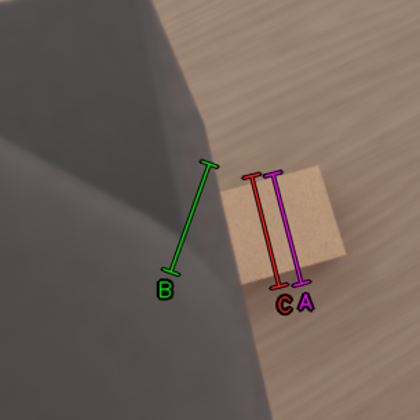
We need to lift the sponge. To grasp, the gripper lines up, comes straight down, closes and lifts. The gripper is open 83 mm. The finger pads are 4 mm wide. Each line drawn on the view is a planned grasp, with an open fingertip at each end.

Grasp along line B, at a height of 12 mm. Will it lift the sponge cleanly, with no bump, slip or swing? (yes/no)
no
